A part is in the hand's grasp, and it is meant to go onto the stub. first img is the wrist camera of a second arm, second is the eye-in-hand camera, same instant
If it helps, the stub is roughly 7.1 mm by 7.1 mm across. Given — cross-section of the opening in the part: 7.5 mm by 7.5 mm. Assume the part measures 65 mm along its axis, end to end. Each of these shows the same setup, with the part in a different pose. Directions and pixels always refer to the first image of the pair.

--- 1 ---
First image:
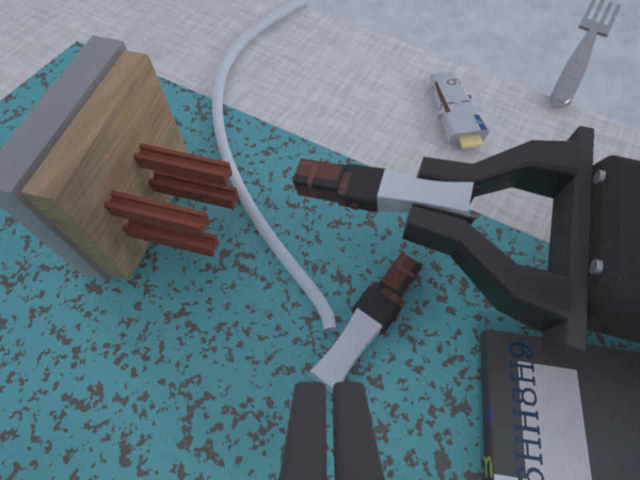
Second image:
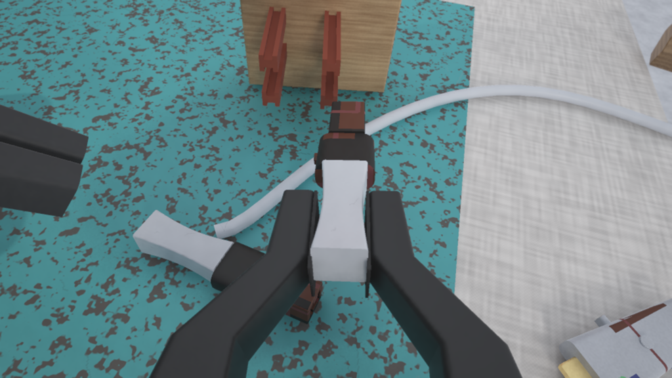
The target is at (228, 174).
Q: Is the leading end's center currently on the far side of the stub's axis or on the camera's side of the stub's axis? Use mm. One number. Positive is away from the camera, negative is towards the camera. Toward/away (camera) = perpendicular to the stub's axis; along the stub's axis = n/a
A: 3.8
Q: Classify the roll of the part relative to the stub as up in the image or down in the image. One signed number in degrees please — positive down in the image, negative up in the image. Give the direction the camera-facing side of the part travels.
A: 5
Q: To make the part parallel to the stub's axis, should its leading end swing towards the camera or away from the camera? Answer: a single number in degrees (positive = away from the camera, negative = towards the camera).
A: -10
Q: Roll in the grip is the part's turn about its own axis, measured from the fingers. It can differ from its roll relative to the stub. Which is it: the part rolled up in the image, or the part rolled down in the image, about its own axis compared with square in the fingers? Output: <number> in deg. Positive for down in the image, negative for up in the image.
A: 0
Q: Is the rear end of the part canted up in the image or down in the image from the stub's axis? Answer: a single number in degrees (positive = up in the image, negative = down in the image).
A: 3
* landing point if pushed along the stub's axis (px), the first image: (233, 162)

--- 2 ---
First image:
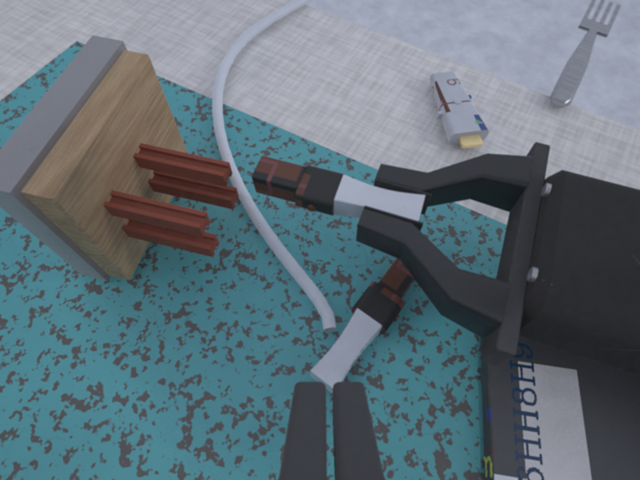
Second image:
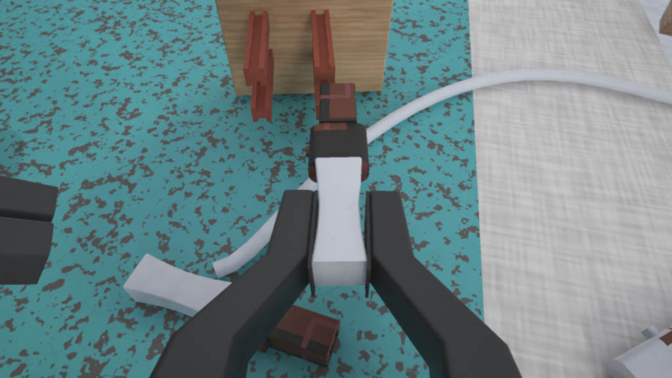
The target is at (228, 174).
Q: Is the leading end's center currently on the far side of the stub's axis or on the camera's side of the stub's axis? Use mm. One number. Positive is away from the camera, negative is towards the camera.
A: 2.3
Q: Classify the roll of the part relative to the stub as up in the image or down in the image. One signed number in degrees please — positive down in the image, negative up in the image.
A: 2
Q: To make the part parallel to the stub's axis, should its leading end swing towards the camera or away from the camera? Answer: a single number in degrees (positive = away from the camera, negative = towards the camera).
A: -4
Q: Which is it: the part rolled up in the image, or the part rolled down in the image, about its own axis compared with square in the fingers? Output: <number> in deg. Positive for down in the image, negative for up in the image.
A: 0
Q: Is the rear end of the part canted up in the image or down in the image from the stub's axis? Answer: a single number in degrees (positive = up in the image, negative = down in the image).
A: -2
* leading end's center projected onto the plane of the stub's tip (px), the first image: (231, 168)

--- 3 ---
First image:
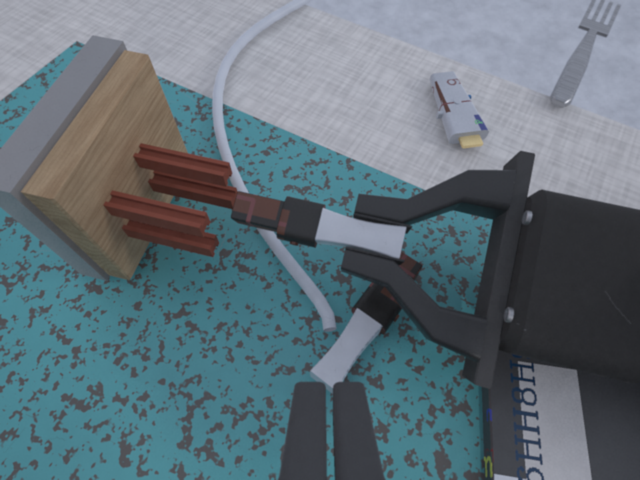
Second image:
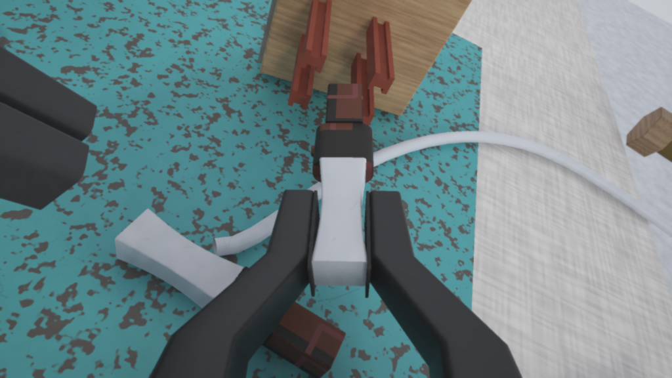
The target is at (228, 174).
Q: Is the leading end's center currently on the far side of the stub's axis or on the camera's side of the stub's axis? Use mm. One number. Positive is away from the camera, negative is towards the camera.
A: -2.3
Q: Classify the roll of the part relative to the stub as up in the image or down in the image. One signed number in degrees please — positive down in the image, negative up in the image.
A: 21
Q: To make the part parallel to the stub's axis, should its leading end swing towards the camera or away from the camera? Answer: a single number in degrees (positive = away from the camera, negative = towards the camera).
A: 0
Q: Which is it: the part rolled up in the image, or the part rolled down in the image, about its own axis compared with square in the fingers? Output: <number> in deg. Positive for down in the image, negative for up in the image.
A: 0
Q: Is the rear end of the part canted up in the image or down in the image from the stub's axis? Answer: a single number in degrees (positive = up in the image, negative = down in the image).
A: 0
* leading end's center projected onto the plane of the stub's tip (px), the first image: (220, 203)

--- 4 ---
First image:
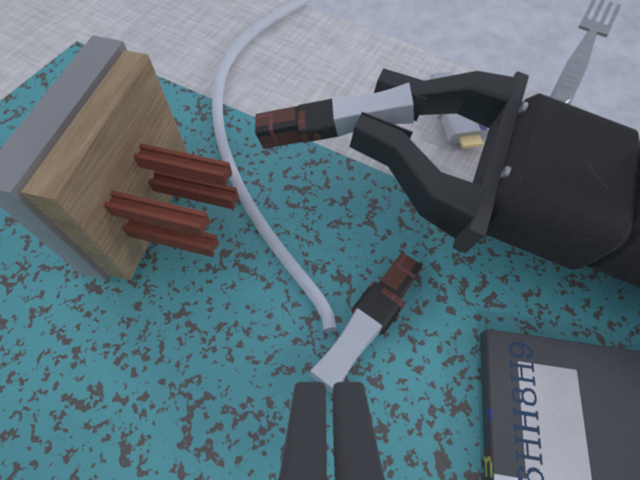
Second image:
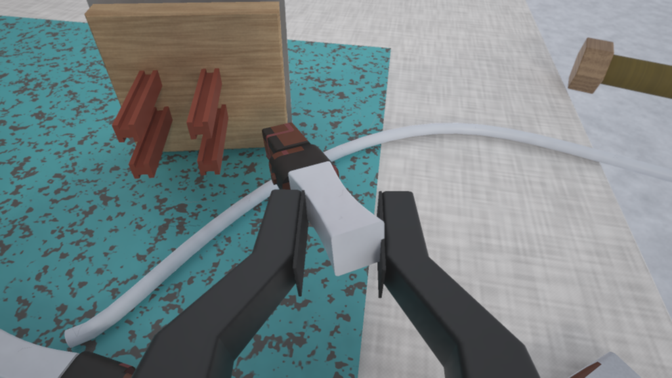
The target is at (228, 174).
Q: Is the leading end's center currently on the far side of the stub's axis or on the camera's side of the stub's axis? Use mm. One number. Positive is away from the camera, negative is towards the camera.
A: 18.9
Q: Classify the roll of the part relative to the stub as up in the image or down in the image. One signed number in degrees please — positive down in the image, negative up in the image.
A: 3
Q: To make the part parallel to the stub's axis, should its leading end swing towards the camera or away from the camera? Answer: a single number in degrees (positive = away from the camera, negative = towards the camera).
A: 0
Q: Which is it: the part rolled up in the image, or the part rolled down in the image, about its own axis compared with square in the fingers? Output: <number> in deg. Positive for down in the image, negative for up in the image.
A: 4
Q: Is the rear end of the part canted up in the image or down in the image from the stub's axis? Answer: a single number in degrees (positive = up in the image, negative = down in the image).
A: 21
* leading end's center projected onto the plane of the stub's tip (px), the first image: (251, 130)

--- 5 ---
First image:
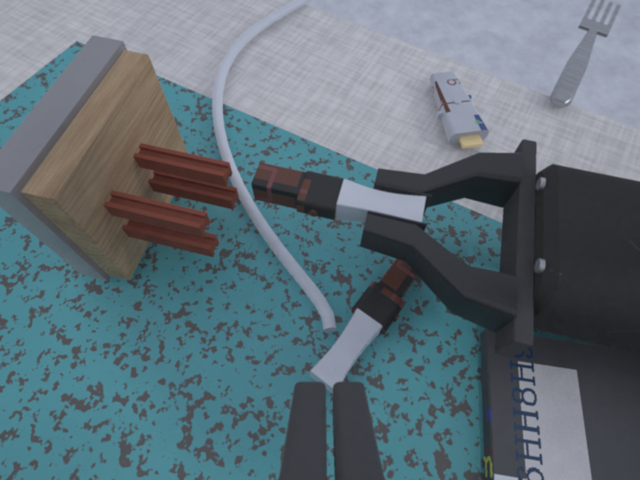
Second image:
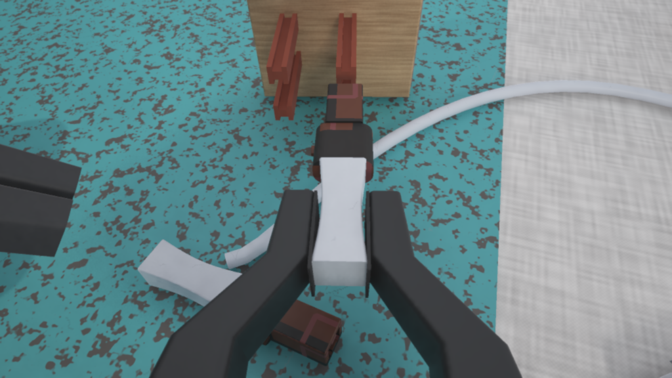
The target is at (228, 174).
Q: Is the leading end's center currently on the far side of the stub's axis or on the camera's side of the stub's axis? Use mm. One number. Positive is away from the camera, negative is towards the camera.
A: 0.0
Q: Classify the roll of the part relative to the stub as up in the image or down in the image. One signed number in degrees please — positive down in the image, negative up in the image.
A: 0
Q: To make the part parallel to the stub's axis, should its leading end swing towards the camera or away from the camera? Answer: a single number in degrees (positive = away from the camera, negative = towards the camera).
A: 0
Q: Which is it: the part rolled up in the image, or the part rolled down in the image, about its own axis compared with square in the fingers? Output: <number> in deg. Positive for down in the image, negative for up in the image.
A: 0
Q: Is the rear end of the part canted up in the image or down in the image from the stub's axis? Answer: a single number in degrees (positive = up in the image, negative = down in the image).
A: 0
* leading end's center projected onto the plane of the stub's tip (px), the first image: (228, 174)

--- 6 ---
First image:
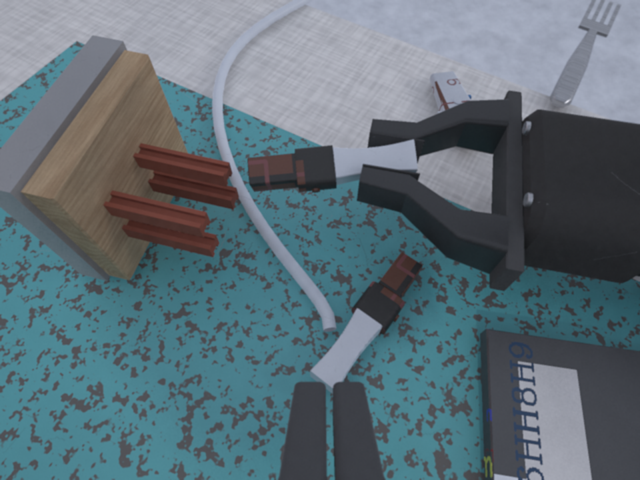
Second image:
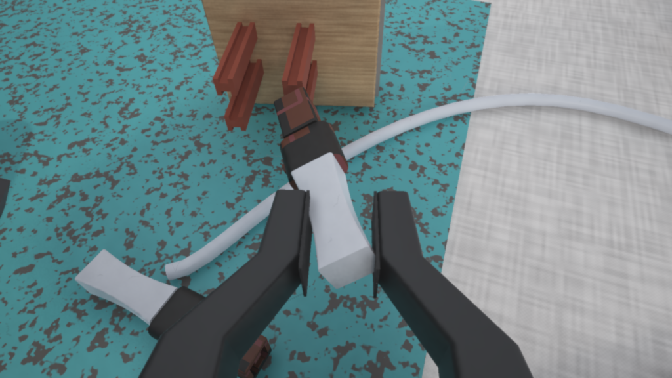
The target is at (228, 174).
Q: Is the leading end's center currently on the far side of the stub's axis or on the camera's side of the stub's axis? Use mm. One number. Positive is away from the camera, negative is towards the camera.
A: 1.1
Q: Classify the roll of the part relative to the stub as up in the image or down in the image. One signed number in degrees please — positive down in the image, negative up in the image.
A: 21
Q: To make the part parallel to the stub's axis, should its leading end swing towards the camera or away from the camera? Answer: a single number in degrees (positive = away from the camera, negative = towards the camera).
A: 9
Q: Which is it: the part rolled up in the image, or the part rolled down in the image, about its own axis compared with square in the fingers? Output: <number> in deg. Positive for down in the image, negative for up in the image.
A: 22
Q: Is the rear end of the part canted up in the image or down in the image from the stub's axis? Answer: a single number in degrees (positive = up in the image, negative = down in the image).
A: 18
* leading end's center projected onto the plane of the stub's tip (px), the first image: (229, 170)
